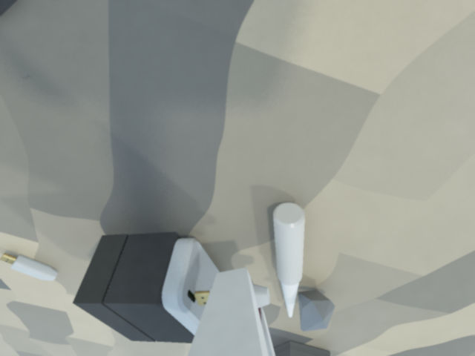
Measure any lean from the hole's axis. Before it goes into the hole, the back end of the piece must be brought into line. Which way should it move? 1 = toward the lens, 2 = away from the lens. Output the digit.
1
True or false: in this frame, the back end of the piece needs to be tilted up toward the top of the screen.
False
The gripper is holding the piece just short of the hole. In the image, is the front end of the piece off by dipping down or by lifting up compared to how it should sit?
down
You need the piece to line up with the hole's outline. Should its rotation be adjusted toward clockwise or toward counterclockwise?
It should be adjusted toward counterclockwise.
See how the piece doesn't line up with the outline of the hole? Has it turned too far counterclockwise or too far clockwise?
clockwise
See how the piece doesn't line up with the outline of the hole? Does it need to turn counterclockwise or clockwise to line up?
counterclockwise
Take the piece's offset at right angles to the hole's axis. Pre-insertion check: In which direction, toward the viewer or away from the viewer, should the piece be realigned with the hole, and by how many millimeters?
Toward the viewer, 1.6 mm
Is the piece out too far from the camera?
Yes
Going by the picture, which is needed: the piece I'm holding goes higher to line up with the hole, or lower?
higher
